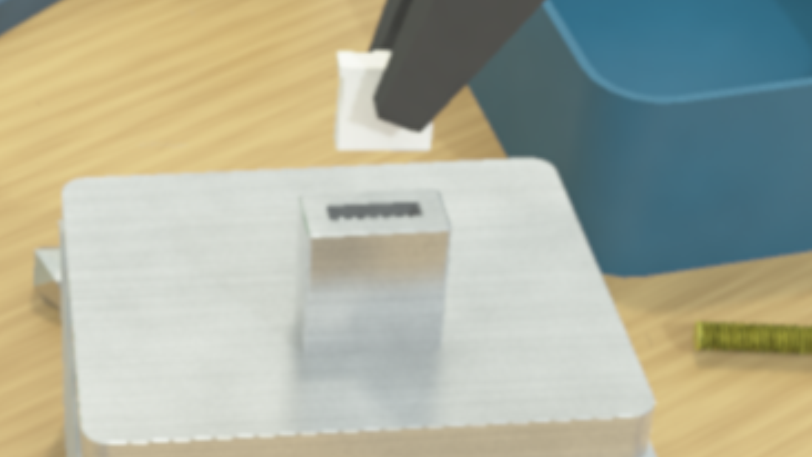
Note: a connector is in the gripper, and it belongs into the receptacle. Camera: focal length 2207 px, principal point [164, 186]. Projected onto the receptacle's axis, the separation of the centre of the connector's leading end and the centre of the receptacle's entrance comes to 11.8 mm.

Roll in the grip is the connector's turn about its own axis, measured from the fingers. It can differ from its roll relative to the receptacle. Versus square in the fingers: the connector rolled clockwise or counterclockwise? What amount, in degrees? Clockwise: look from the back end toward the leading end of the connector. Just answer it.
0°

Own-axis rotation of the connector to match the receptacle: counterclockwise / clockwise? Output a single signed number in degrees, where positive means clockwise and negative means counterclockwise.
-2

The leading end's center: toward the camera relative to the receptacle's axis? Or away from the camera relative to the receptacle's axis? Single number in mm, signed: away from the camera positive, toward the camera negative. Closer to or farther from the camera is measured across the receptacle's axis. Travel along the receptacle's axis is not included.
5.6

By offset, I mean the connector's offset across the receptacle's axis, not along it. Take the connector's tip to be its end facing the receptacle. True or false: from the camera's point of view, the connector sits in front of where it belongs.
False

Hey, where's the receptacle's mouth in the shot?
[374, 210]

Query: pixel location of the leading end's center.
[381, 144]

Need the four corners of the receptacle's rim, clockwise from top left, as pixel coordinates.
[325, 205], [418, 201], [423, 216], [329, 220]

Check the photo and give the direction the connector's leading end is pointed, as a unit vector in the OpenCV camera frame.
[-0.04, 0.84, 0.54]

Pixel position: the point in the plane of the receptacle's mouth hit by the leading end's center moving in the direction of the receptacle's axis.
[378, 195]
